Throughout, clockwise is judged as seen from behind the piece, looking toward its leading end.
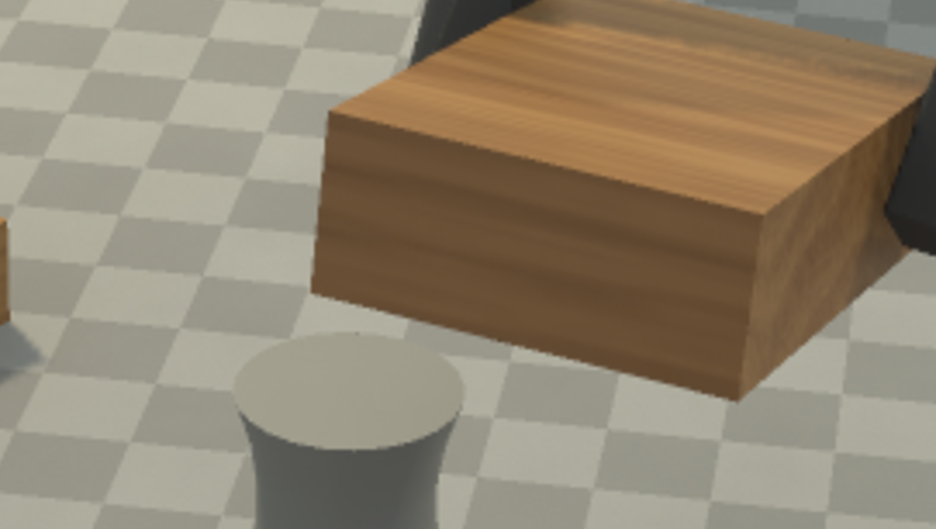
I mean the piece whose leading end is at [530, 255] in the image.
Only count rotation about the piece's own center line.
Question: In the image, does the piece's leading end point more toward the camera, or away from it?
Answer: toward

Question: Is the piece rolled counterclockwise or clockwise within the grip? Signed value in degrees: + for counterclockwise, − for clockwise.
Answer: -4.0

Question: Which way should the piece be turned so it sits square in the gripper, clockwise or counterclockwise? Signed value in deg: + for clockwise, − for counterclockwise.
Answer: -4.0
